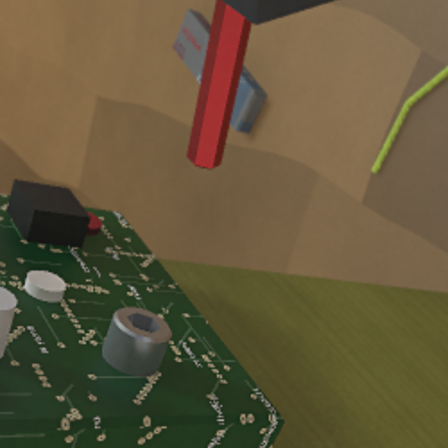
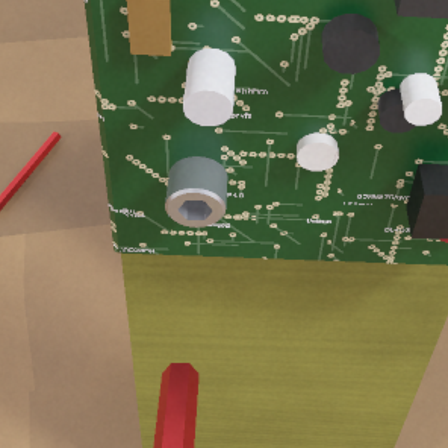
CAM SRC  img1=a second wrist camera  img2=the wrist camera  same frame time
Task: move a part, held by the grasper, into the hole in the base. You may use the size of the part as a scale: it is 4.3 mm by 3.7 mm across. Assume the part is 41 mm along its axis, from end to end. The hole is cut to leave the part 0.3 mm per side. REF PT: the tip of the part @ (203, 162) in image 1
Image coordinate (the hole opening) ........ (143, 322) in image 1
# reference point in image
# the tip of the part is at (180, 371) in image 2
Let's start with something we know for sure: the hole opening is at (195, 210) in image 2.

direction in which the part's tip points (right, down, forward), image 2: [-0.02, -0.53, 0.85]
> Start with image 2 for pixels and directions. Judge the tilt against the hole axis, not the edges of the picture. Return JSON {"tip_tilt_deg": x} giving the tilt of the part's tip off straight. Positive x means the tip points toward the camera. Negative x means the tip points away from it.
{"tip_tilt_deg": -10}
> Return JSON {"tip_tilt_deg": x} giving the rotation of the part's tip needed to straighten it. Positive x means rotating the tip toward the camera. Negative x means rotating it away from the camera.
{"tip_tilt_deg": 10}
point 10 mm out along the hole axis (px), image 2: (189, 272)
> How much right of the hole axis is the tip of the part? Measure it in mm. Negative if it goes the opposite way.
0.0
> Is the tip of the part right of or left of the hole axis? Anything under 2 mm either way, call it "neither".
neither
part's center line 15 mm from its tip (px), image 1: (230, 30)
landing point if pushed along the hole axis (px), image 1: (144, 322)
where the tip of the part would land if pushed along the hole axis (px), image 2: (195, 210)
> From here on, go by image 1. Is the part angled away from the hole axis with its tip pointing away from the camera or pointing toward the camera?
away
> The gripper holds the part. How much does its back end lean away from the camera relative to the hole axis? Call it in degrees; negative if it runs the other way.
-6
